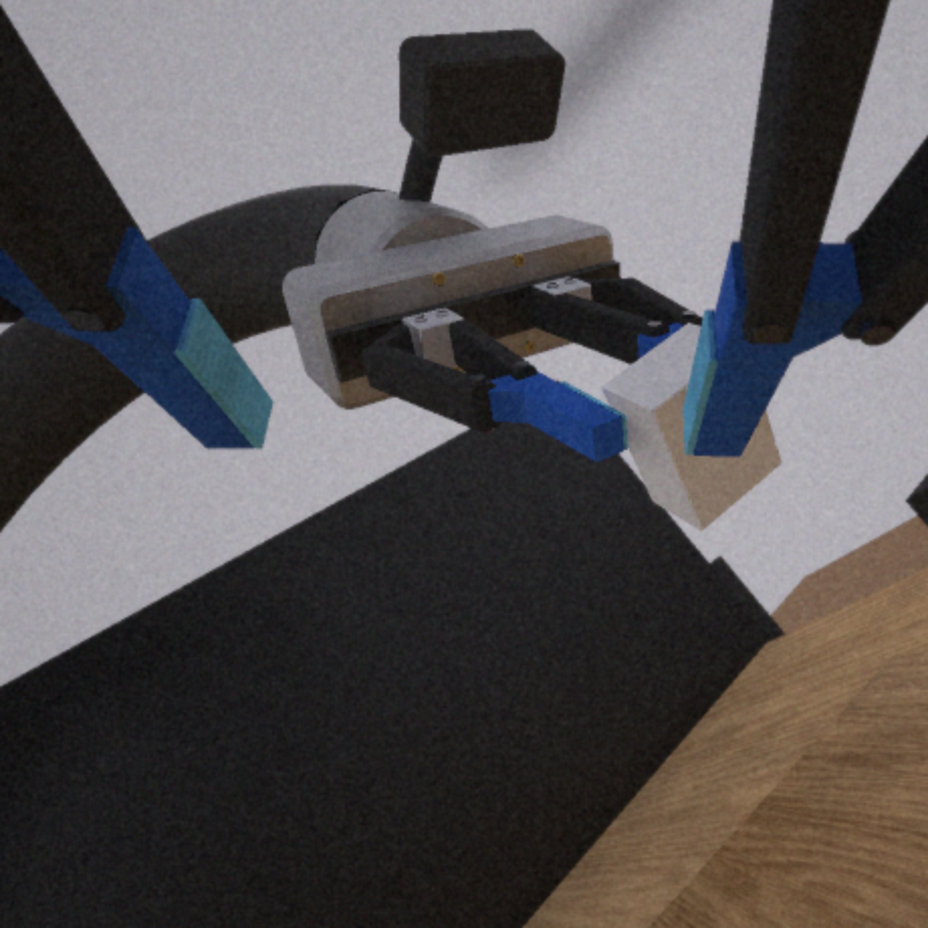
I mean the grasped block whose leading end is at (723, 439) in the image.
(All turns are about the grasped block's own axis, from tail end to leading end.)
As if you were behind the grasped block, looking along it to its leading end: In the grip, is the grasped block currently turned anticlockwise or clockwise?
Clockwise
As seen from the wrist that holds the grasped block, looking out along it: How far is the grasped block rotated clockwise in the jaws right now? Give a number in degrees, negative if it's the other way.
18
